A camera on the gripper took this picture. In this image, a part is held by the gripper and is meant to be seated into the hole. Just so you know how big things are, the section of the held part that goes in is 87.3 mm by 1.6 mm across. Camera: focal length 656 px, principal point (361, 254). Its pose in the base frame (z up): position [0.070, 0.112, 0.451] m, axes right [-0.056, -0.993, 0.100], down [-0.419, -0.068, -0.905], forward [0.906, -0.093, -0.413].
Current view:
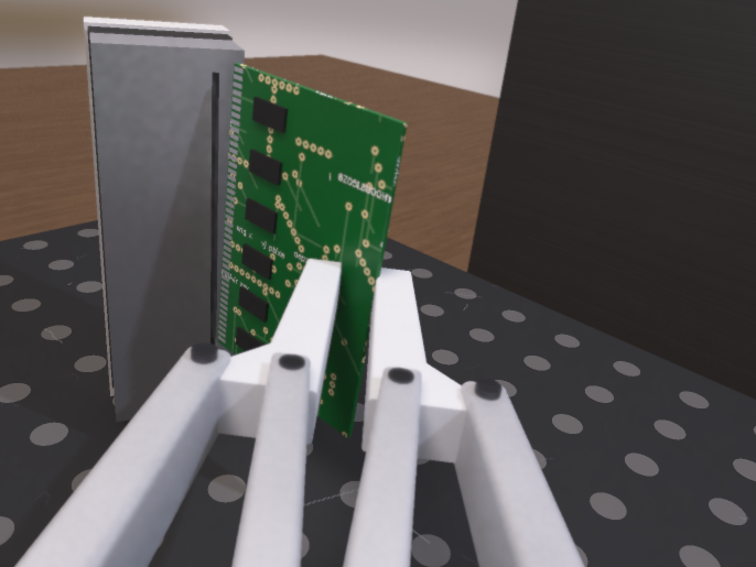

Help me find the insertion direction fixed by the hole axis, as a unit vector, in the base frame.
[0.95, 0.30, 0.00]

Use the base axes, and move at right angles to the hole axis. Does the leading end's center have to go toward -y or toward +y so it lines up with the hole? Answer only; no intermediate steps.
+y

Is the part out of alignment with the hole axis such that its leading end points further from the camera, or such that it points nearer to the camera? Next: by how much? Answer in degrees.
Nearer, 15 degrees

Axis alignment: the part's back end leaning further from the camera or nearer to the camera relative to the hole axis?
Further

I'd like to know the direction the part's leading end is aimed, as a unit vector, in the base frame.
[0.70, 0.71, 0.05]

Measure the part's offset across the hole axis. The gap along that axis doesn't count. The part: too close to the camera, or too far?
Too close

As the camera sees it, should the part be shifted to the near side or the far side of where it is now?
the far side

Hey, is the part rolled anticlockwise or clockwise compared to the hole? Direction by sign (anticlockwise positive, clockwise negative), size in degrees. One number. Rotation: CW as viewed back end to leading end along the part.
-1

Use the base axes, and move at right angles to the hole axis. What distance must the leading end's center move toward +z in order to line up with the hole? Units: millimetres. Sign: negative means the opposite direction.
-4.0

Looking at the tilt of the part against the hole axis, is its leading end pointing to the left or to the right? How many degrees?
Left, 24 degrees

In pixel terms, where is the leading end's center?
(226, 215)

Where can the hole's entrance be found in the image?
(214, 222)

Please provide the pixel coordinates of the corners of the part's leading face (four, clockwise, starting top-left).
(233, 71), (237, 70), (221, 334), (217, 335)

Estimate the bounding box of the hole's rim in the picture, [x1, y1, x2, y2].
[210, 78, 219, 343]

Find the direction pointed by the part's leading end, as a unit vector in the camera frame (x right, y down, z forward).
[-0.74, -0.39, 0.55]

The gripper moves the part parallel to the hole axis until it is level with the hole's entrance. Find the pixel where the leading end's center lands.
(224, 210)

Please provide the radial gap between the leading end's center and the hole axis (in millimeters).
4.8 mm
